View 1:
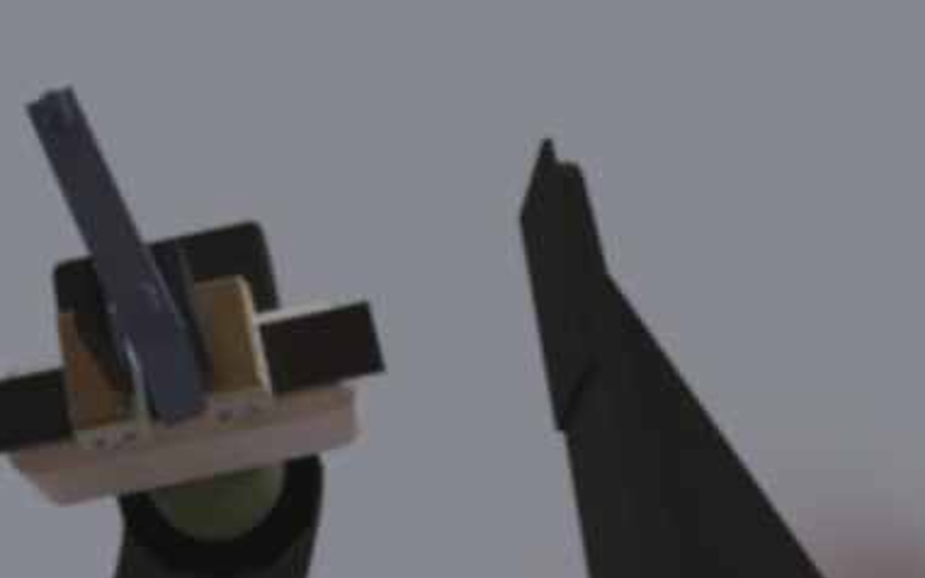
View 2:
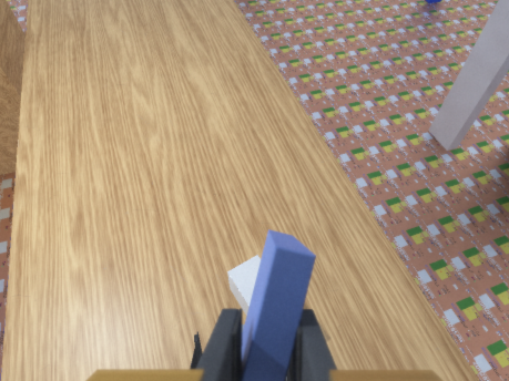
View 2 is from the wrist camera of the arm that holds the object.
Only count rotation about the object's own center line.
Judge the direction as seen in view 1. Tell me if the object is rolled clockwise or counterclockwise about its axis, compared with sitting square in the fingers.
counterclockwise

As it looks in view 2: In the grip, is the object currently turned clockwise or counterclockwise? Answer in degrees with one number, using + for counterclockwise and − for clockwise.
-13.4
